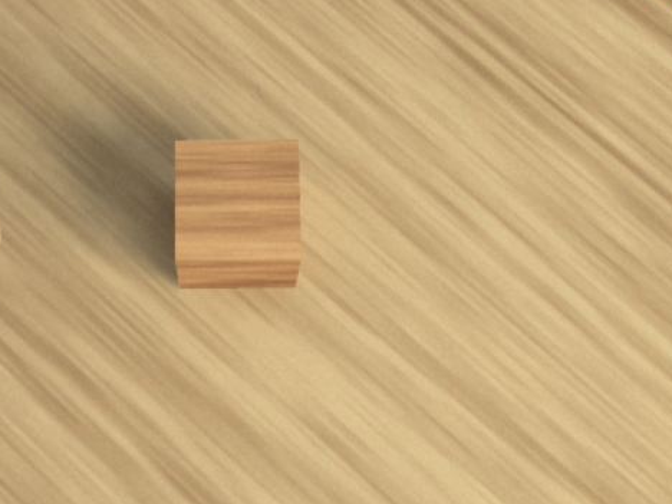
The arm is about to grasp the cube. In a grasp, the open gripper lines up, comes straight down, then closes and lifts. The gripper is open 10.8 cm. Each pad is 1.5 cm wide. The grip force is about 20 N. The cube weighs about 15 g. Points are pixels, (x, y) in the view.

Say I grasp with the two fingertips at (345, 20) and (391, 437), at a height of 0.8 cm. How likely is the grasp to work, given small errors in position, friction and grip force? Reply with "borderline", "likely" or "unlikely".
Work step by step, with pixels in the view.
Way in: clear.
Between the pads: nothing. They close 0.9 cm to the side of it.
Answer: unlikely
